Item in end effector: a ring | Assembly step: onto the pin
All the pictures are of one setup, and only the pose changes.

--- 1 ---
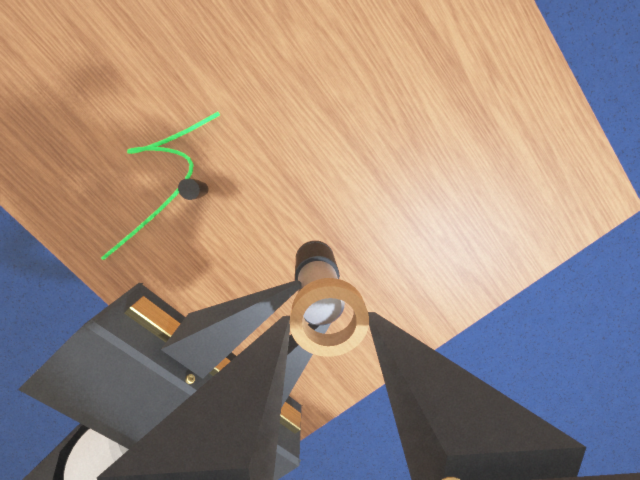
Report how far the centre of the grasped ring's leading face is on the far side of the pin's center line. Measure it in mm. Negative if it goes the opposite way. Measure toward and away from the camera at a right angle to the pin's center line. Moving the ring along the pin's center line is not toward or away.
0.7
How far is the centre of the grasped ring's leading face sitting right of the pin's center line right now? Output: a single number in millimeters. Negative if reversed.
3.3
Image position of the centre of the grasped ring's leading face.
(328, 311)
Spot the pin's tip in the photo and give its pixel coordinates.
(321, 307)
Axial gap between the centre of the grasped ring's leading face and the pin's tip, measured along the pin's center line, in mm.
4.2 mm

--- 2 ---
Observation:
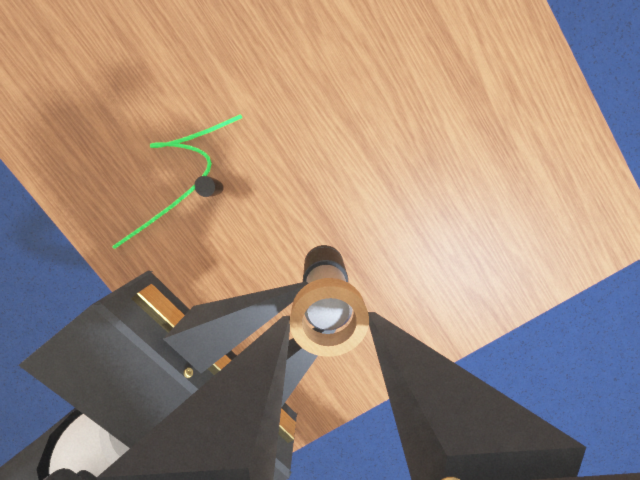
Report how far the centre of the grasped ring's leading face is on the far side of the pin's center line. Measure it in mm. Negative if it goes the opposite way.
0.0
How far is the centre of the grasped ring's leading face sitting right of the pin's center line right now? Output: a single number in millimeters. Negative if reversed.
-0.1
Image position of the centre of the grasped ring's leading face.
(328, 311)
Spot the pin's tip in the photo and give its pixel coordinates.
(328, 311)
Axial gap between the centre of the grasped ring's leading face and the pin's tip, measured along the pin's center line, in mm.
0.5 mm

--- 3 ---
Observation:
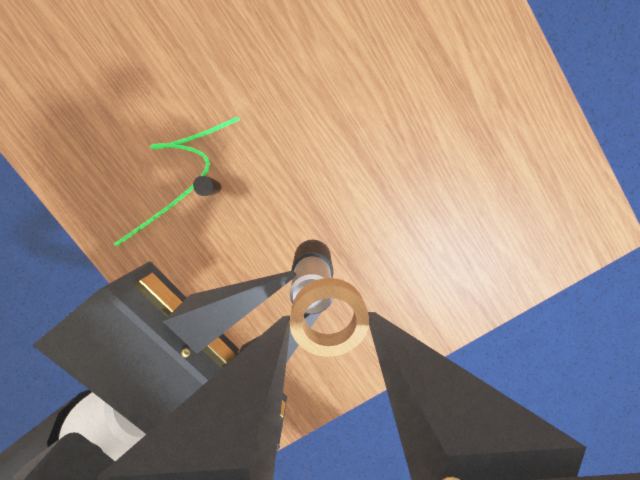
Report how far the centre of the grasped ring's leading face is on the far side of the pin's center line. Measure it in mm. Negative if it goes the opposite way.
0.9
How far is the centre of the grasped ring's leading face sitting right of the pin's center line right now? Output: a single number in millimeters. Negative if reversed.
8.8
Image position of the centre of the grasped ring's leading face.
(328, 311)
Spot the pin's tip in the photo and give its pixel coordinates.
(311, 296)
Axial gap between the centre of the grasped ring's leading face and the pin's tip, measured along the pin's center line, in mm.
15.7 mm

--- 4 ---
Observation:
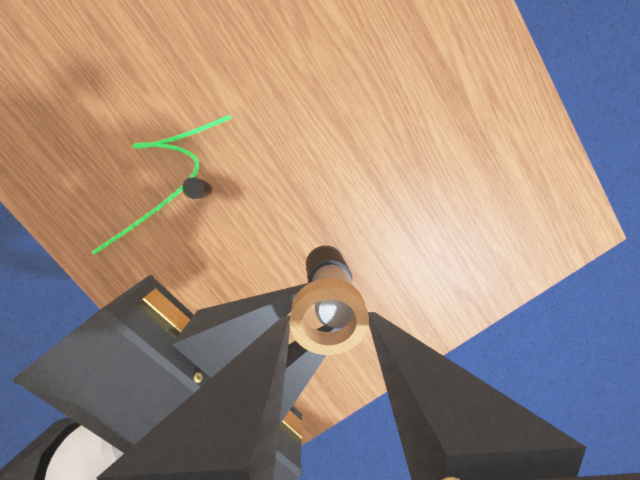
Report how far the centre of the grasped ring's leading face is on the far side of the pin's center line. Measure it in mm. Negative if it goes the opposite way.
-2.7
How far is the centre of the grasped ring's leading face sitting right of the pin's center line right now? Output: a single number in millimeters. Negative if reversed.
-5.7
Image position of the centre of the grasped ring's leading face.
(328, 311)
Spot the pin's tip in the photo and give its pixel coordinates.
(339, 309)
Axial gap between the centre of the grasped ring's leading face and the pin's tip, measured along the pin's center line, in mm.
3.0 mm

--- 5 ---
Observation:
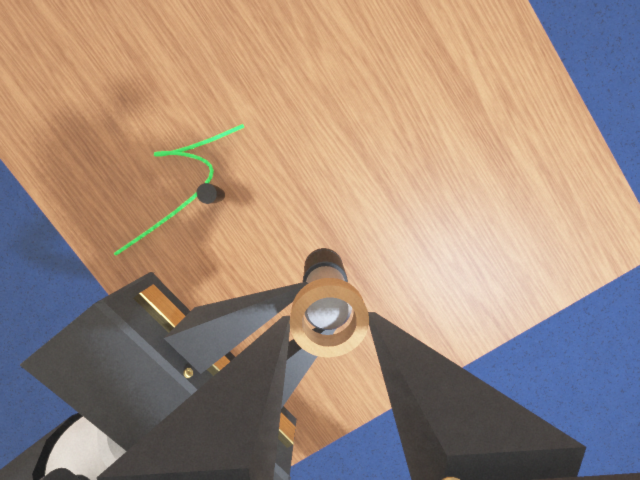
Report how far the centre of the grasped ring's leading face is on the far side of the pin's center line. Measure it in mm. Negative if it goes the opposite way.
0.0
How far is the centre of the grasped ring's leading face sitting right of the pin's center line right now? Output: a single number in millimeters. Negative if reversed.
0.1
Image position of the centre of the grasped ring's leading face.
(328, 312)
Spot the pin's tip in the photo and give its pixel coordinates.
(328, 310)
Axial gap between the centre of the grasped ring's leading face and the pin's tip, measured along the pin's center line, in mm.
2.0 mm

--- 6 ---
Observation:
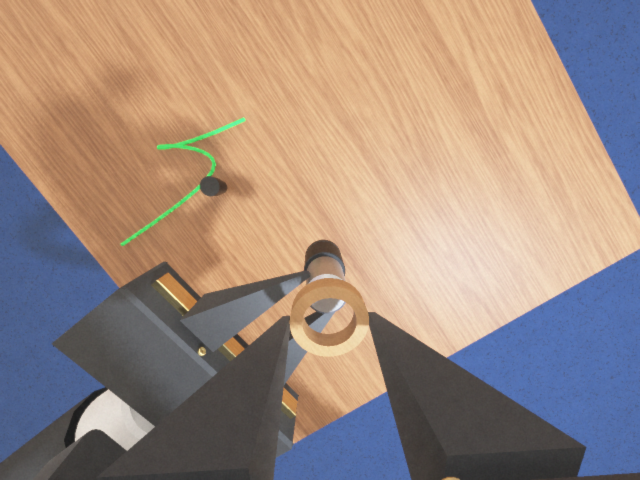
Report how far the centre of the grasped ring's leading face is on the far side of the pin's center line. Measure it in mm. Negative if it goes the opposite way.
0.0
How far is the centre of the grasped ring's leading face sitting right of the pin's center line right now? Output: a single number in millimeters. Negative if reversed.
0.0
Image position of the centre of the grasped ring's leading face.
(328, 311)
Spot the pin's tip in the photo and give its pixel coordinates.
(326, 295)
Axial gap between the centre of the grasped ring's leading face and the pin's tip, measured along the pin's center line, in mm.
17.3 mm

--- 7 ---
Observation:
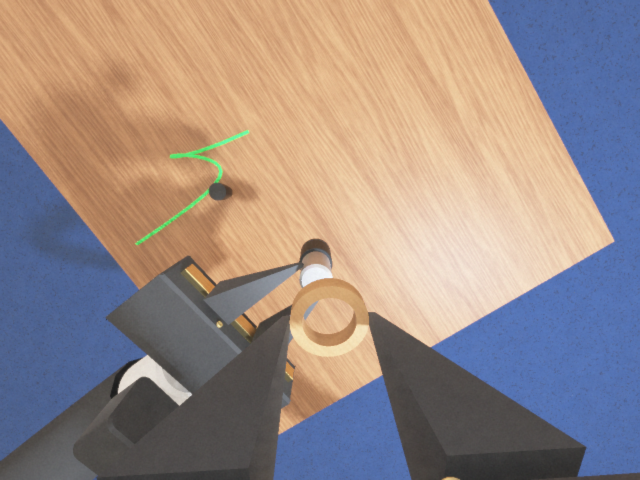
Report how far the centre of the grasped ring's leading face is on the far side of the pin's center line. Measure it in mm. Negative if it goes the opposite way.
-9.8
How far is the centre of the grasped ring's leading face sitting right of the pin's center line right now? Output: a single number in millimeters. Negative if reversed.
6.7
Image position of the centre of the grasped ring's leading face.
(328, 311)
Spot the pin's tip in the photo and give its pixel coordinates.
(315, 280)
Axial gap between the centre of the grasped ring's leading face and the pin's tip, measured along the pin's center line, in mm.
61.1 mm

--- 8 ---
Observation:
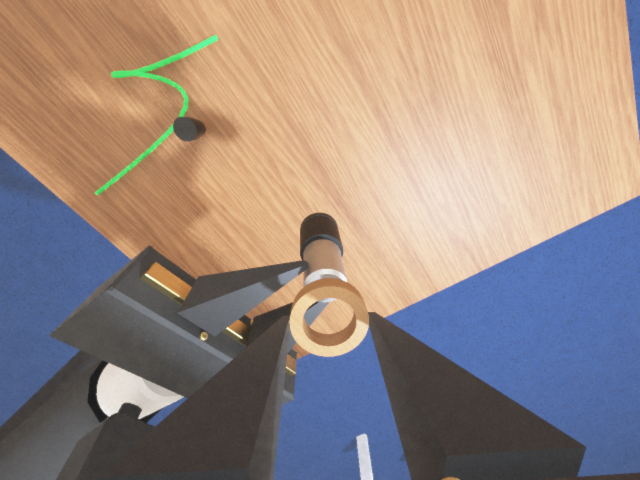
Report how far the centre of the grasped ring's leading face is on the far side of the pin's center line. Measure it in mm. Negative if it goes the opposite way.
0.1
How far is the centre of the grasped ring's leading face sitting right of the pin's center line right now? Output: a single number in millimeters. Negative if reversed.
0.0
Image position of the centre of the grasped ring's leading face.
(328, 311)
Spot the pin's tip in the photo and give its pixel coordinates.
(325, 288)
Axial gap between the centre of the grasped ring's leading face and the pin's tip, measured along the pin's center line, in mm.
17.2 mm
